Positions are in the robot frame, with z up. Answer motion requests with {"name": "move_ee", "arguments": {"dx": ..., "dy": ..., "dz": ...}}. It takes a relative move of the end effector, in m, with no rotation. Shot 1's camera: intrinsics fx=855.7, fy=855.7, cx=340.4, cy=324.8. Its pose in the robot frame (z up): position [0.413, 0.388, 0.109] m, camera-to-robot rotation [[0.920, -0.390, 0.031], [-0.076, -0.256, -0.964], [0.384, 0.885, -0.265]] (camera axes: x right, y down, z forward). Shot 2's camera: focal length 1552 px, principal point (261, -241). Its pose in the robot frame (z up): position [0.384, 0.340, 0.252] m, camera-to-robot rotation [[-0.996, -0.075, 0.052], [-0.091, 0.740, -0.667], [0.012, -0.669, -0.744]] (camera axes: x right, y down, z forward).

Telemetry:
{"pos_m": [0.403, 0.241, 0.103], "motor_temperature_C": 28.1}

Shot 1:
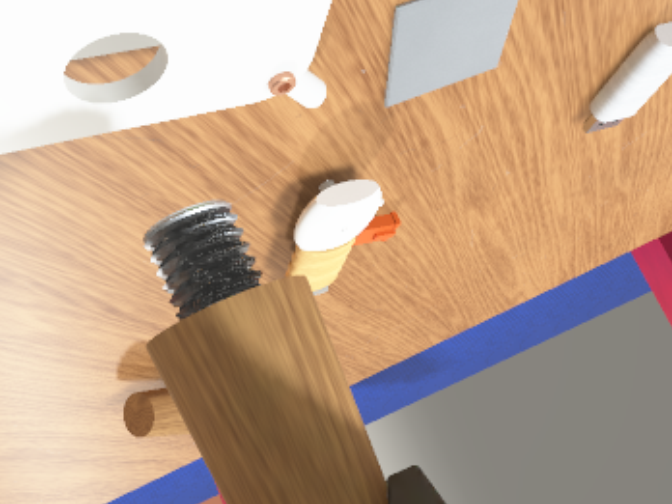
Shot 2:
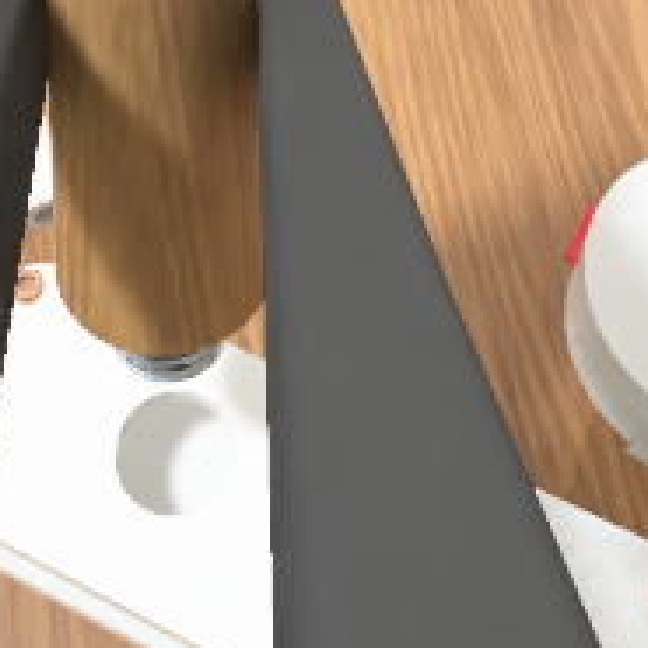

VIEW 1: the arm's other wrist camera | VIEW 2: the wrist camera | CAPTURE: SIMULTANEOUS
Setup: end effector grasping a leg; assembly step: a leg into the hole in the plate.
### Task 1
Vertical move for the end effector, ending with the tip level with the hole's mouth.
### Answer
{"name": "move_ee", "arguments": {"dx": 0.000, "dy": 0.000, "dz": -0.026}}
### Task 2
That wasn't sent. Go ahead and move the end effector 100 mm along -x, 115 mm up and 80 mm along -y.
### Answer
{"name": "move_ee", "arguments": {"dx": -0.100, "dy": -0.080, "dz": 0.115}}
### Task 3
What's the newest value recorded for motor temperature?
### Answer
28.1 C
